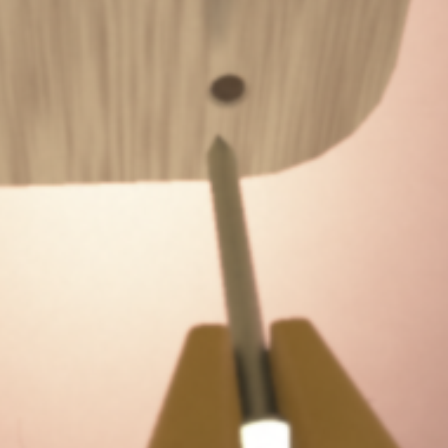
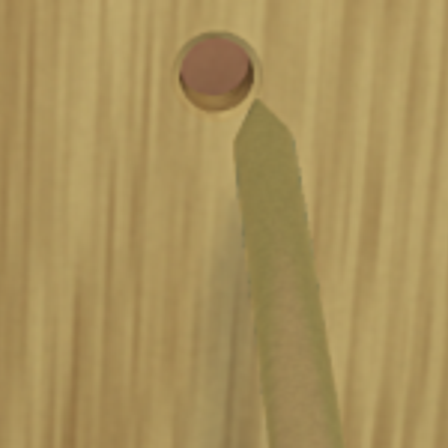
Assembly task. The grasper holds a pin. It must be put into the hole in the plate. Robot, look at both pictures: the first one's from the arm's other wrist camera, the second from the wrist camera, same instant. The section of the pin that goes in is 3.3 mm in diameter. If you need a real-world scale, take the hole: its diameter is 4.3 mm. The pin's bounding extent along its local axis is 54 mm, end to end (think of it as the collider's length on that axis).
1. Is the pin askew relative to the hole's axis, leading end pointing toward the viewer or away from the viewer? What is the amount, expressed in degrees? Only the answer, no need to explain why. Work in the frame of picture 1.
away, 16°

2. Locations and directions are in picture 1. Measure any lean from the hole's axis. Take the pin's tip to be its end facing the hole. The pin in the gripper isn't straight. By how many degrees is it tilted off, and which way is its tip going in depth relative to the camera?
16°, tip away from the camera
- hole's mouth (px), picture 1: (228, 91)
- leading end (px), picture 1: (217, 136)
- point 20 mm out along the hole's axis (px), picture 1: (244, 214)
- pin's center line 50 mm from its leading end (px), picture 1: (259, 421)
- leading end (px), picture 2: (257, 102)
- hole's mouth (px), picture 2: (217, 77)
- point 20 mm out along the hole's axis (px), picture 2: (234, 154)
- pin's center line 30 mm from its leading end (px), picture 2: (303, 419)
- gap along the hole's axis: 7.5 mm
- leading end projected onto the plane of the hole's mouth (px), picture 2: (249, 76)
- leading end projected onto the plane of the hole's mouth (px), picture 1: (212, 92)

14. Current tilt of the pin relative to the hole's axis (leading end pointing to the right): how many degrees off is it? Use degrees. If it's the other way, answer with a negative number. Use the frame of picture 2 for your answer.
-1

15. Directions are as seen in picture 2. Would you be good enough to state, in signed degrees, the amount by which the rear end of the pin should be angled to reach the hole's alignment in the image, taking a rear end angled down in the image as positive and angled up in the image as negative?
-16°

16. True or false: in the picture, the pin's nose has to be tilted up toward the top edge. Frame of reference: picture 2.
False
